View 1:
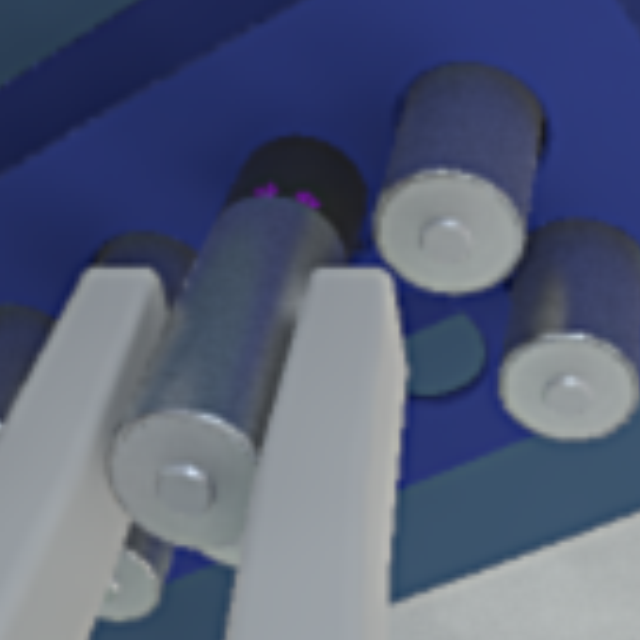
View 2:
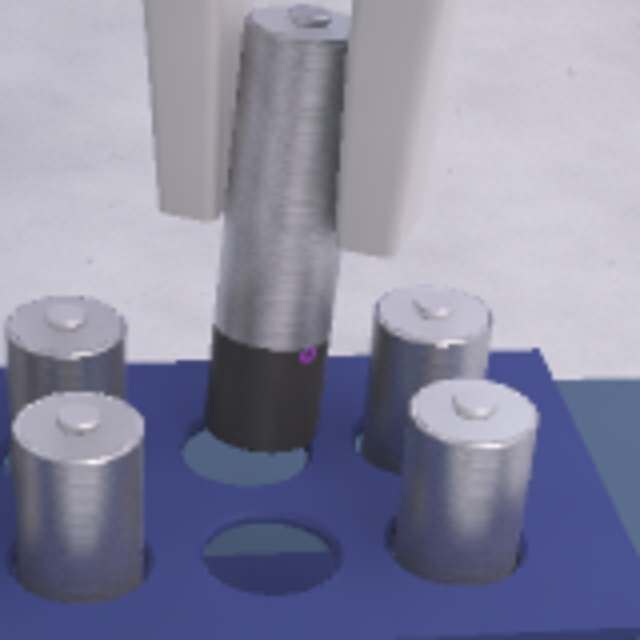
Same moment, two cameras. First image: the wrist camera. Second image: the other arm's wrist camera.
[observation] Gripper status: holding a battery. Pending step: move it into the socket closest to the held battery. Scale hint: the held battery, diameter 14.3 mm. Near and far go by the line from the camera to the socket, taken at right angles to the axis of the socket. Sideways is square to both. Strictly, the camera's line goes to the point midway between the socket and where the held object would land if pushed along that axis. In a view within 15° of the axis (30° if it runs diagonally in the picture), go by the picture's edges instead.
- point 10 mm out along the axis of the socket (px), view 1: [284, 271]
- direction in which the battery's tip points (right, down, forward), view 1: [-0.03, -0.50, 0.86]
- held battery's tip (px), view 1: [302, 194]

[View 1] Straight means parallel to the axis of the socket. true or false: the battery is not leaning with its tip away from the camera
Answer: false

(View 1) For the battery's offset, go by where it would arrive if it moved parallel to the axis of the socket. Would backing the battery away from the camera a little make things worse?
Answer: No

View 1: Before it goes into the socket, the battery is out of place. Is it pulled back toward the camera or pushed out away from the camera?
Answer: Pulled back
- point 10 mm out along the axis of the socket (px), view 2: [248, 377]
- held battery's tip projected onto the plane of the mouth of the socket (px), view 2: [259, 434]
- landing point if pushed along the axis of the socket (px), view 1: [304, 189]
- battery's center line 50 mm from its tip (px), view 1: [187, 484]
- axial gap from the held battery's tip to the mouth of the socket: 0.9 mm
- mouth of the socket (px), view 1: [302, 215]
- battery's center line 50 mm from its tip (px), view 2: [309, 22]
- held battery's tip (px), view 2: [260, 428]
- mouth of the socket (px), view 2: [244, 447]

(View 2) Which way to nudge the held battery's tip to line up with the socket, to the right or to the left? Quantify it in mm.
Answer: left, 1.7 mm

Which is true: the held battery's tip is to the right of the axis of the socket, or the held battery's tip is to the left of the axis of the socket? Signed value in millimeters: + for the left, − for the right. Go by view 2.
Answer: -1.7
